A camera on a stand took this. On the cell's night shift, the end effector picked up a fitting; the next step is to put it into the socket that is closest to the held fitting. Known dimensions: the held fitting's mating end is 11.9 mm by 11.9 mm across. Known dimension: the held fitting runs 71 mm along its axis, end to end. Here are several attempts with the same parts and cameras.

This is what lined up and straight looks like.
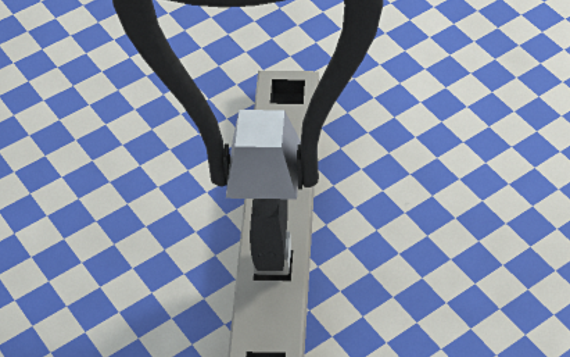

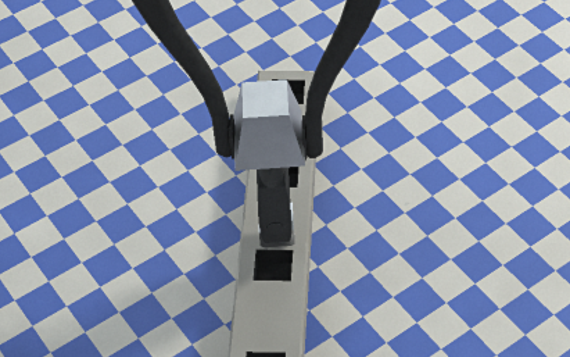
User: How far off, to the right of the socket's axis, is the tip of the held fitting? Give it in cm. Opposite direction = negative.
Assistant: 0.2
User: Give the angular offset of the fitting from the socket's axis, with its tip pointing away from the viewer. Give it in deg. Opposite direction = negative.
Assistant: 0
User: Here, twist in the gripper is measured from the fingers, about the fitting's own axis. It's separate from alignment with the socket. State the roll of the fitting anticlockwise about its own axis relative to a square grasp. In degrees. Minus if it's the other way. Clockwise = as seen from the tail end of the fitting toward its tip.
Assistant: 6
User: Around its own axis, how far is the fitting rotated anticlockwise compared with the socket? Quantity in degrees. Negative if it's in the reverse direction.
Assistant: 6
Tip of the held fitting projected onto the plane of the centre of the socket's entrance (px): (277, 240)
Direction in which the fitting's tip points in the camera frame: [0.00, 0.67, 0.75]

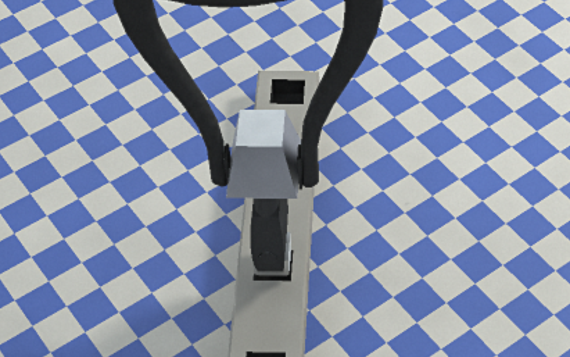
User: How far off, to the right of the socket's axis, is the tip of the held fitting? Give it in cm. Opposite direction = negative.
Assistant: 0.0
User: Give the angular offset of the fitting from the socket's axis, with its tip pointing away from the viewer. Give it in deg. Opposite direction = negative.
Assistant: 0
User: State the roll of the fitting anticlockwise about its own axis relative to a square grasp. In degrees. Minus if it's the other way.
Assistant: 0
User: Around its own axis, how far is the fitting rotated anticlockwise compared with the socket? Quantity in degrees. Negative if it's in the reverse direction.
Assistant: 0
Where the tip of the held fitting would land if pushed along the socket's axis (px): (273, 265)
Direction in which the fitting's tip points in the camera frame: [0.00, 0.67, 0.74]

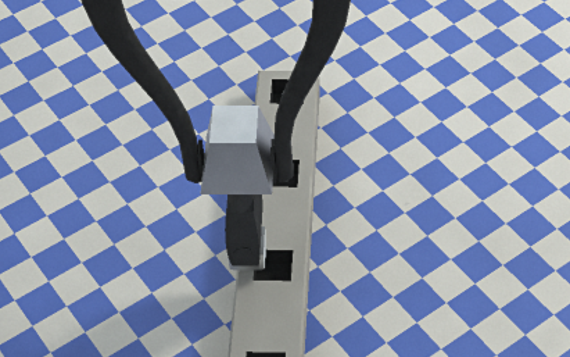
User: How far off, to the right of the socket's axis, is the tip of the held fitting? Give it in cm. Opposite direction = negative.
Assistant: -0.8
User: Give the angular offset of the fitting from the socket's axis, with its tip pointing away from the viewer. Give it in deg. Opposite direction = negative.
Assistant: 1
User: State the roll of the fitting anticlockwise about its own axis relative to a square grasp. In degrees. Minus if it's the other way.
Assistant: 0
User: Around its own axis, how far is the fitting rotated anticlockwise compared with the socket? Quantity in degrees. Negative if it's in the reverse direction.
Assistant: 2
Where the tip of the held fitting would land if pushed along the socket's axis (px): (248, 262)
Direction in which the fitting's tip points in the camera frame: [-0.01, 0.66, 0.75]

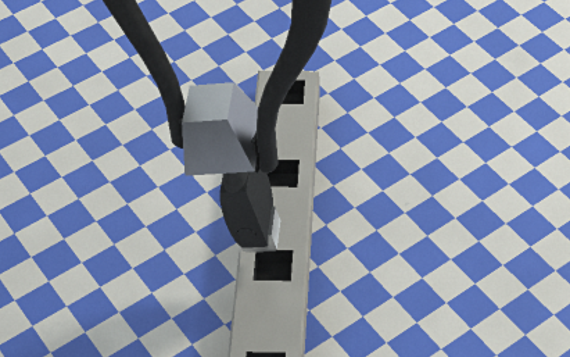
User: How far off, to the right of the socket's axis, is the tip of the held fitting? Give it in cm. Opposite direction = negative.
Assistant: -0.2
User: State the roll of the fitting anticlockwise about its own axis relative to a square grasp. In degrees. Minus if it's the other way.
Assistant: 17
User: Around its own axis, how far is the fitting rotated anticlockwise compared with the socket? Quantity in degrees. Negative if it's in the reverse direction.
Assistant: -3
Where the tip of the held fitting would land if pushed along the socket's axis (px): (265, 259)
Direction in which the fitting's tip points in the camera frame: [0.17, 0.66, 0.74]

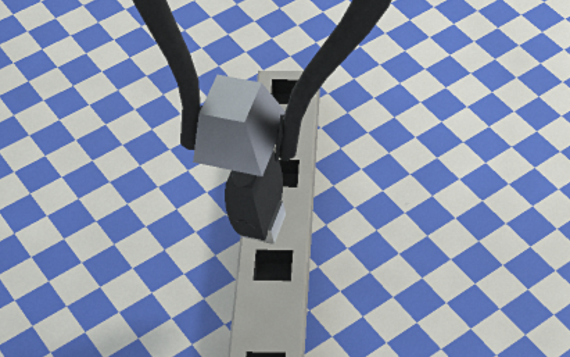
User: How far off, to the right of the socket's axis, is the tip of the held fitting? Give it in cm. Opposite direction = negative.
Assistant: -0.2
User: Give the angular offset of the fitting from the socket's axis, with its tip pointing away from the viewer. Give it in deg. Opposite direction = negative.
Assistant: 4
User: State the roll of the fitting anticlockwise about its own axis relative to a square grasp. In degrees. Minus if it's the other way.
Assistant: -15
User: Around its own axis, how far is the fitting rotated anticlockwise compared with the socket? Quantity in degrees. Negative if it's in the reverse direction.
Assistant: -16
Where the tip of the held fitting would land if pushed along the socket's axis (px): (268, 264)
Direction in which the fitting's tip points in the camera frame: [0.07, 0.61, 0.79]

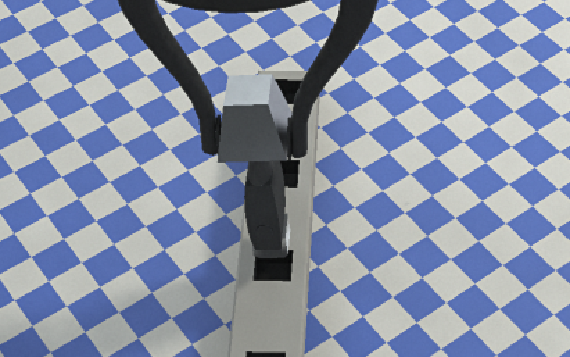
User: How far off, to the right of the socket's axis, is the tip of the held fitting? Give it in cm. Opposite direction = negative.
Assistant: 0.0
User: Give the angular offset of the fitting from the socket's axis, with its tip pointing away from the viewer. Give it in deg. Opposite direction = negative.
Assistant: -9
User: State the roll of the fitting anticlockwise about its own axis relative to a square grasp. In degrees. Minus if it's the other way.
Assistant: -1
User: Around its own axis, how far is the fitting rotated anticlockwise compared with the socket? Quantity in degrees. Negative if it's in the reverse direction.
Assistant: 0
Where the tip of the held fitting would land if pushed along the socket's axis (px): (273, 250)
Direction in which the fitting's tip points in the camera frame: [0.06, 0.76, 0.64]
